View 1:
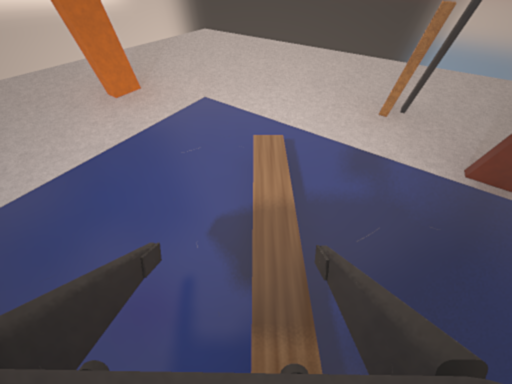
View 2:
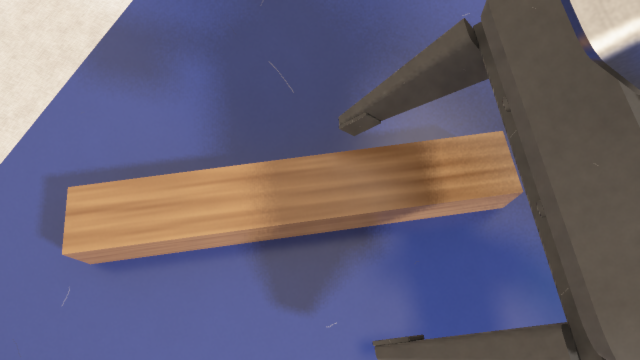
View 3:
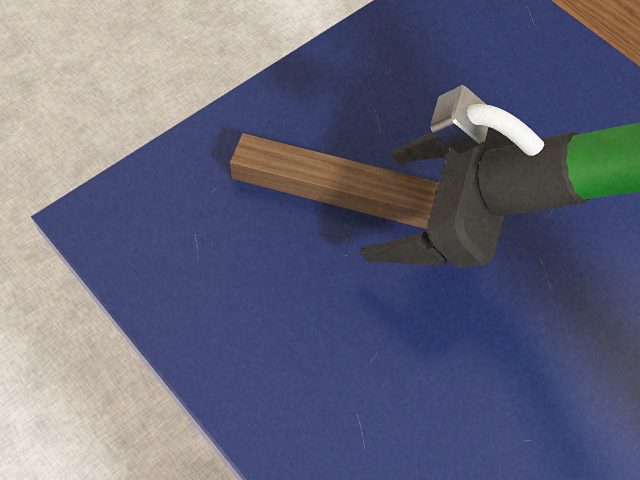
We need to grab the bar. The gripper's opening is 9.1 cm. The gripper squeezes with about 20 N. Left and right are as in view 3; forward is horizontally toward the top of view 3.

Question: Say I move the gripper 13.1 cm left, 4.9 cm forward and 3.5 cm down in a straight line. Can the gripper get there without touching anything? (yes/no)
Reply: no
